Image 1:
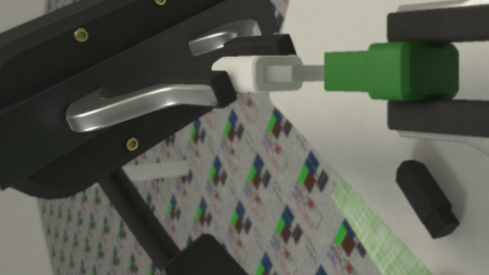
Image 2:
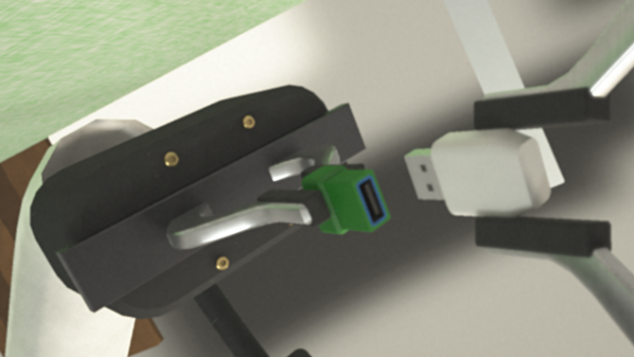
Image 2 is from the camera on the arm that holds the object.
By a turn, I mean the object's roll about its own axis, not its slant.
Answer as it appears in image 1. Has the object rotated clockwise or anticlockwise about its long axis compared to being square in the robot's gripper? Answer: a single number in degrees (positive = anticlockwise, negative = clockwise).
-24.8
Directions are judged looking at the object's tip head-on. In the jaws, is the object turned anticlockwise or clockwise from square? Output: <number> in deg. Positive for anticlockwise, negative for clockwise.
-24.8
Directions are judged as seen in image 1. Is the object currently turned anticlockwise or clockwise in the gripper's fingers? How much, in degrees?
Clockwise, 24.8°
